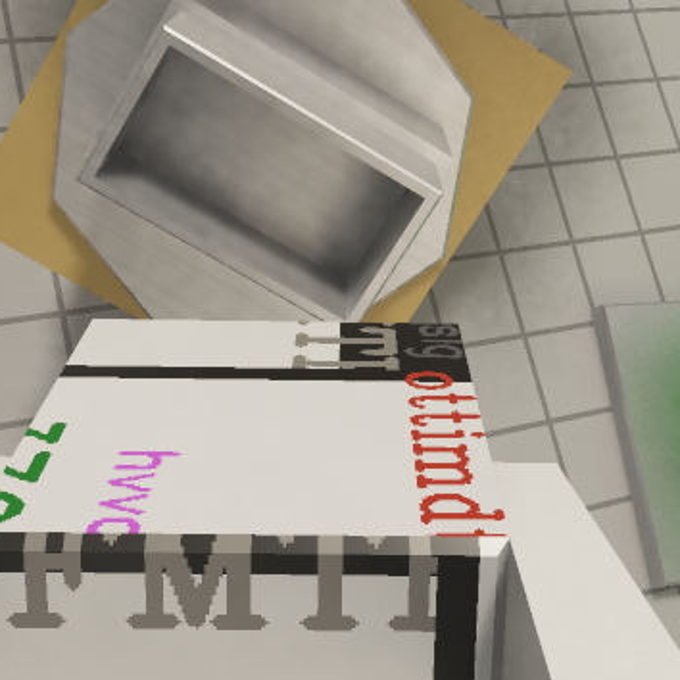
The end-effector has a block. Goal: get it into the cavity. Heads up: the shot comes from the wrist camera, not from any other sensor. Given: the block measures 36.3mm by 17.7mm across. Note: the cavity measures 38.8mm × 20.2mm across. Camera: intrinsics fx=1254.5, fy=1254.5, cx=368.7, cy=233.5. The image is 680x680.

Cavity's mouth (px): [260, 187]
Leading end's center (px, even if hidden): [276, 400]
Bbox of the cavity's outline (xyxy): [93, 44, 425, 321]
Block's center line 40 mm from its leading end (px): [244, 623]
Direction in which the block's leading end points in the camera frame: [-0.01, -0.27, 0.96]
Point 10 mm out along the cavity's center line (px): [254, 206]
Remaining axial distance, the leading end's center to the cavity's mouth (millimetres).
Unclear when looking along the axis: roughly 30 to 47 mm. A look from the side would settle it.
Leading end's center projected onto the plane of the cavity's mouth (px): [294, 274]
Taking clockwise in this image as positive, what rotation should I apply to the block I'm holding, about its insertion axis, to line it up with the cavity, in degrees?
+30°
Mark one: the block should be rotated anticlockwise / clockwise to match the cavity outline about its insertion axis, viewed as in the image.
clockwise
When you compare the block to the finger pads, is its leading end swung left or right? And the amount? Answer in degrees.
0 degrees
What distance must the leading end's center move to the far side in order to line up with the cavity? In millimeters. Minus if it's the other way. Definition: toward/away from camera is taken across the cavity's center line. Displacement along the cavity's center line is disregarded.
-10.9
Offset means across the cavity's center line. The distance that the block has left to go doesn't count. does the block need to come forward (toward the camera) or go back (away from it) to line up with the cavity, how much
forward, 10.9 mm
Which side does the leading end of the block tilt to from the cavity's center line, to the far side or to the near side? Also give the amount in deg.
0 degrees
